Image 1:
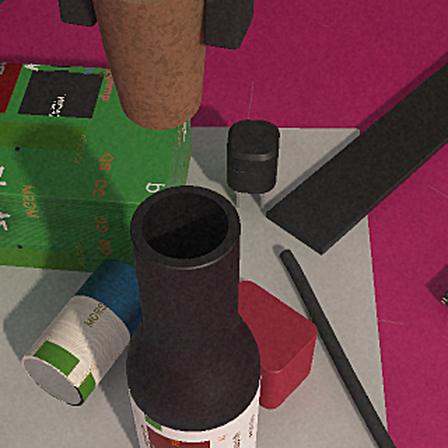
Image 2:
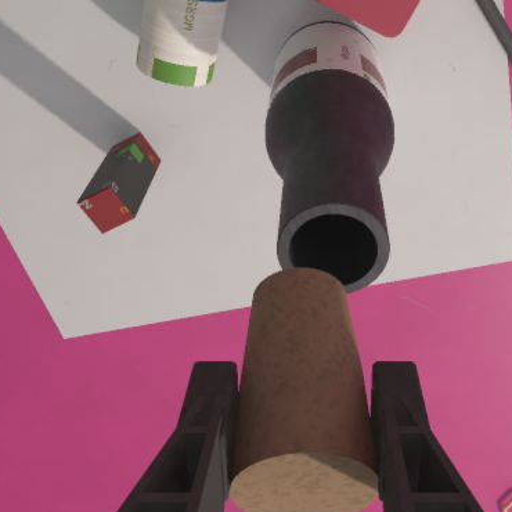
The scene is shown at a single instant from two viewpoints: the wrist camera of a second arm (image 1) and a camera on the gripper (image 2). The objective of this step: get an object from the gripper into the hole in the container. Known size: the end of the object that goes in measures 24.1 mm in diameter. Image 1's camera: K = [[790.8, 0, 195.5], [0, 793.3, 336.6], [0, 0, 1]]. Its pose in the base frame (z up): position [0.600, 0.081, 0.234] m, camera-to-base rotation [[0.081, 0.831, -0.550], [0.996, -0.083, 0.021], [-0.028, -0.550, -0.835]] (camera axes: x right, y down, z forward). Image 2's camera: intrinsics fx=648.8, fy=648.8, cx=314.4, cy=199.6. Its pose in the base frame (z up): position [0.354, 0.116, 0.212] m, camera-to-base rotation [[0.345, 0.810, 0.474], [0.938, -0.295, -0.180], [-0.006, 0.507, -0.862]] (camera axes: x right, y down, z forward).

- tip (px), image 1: (160, 96)
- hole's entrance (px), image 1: (185, 224)
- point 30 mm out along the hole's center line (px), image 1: (180, 144)
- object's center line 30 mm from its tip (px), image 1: (151, 3)
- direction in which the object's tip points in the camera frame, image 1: [0.03, 0.39, 0.92]
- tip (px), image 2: (299, 300)
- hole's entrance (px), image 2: (333, 251)
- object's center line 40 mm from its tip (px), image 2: (304, 477)
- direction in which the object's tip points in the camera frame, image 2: [-0.04, -0.65, 0.76]
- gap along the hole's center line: 34 mm
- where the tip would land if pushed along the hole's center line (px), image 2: (303, 217)
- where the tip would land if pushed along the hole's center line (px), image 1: (168, 191)

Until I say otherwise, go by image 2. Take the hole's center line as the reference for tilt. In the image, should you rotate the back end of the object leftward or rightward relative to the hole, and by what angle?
Leftward, 2.6°

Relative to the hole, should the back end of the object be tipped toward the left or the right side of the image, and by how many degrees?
Toward the left side, 2.6 degrees

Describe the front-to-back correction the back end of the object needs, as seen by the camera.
Leaning toward the camera

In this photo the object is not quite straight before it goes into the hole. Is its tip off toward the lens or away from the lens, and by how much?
Toward the lens, 9.9°

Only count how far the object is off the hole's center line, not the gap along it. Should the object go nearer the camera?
No
